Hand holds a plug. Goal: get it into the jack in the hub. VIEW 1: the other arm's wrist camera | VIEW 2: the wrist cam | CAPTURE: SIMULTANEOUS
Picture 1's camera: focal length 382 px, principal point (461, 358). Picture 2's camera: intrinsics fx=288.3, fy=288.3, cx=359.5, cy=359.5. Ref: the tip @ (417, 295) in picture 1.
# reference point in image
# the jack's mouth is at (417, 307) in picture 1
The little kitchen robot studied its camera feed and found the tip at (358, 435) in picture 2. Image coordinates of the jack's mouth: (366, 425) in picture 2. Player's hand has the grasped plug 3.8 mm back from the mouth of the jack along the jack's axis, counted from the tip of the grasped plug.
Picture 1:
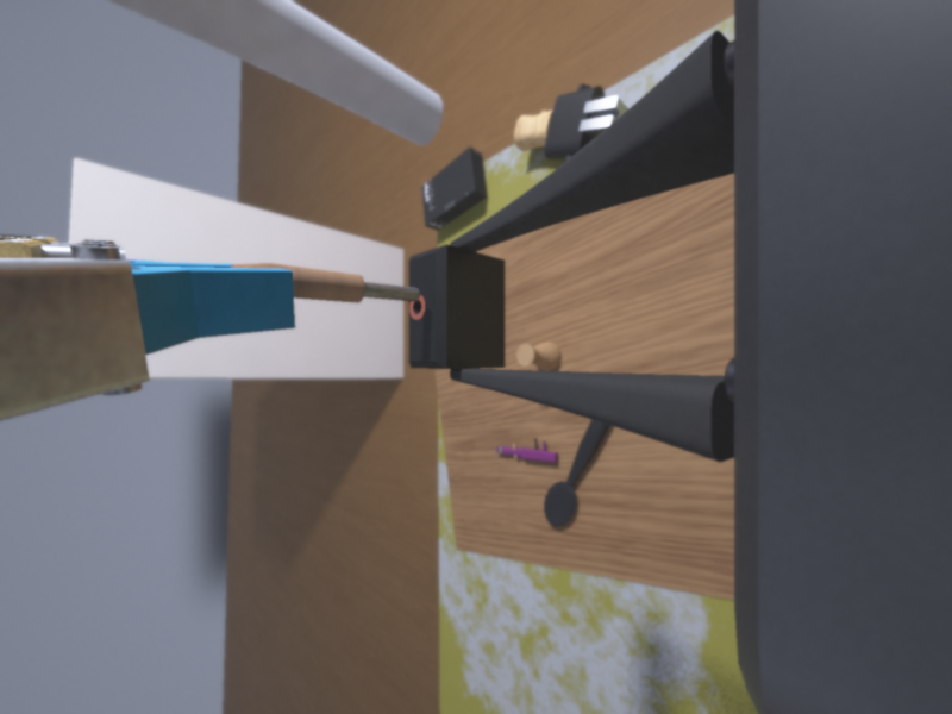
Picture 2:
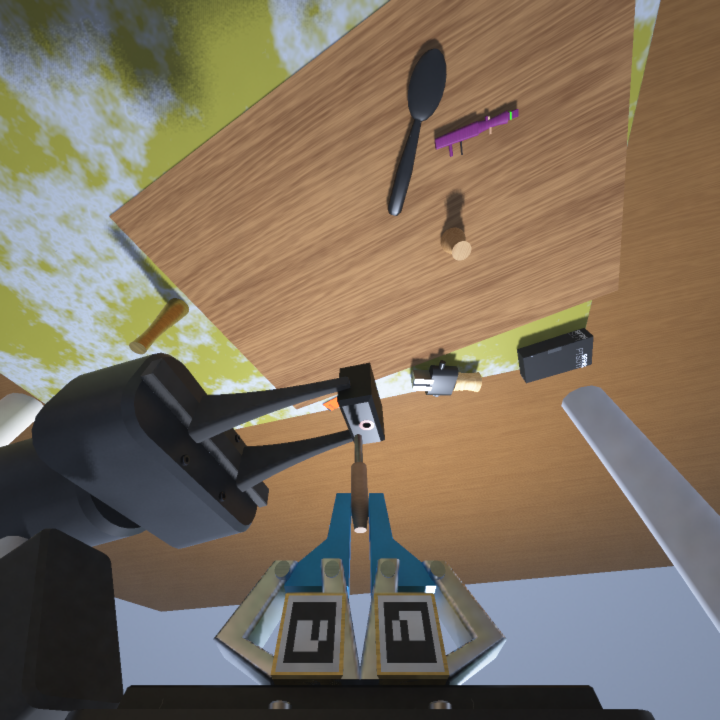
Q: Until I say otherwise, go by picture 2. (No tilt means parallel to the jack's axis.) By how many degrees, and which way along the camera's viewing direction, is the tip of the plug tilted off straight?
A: 2° away from the camera

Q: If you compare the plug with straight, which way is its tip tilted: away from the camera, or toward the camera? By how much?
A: Away from the camera, 2 degrees

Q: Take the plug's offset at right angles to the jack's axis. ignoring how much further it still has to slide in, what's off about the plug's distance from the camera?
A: it's too far

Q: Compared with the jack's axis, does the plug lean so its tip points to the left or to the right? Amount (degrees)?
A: left, 1°
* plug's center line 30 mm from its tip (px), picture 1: (310, 283)
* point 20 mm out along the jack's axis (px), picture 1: (356, 300)
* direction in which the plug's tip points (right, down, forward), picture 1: [0.75, -0.02, 0.66]
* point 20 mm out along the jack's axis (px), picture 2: (367, 459)
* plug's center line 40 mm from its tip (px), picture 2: (360, 514)
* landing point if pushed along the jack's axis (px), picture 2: (358, 429)
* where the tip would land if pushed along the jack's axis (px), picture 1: (427, 296)

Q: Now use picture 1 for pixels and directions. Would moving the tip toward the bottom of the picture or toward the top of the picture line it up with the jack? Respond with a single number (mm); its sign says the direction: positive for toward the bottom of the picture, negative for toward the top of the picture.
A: 3.5

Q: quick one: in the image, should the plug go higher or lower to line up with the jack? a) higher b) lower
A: b
